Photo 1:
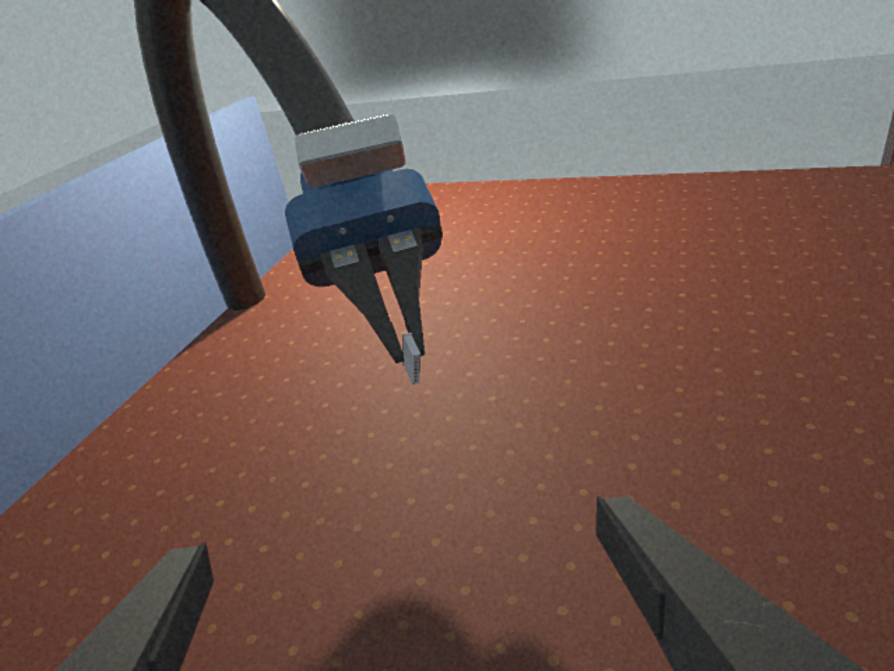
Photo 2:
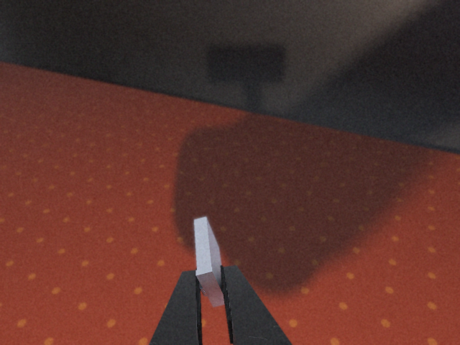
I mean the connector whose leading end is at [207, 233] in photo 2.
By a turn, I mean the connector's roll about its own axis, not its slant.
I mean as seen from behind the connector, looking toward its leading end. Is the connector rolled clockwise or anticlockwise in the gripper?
Anticlockwise
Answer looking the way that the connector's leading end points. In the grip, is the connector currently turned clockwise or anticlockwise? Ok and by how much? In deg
12 degrees anticlockwise
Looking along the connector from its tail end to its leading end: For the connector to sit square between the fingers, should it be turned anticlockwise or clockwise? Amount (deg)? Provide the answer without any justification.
12 degrees clockwise
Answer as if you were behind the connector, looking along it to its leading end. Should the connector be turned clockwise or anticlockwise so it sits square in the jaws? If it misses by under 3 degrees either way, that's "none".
Clockwise
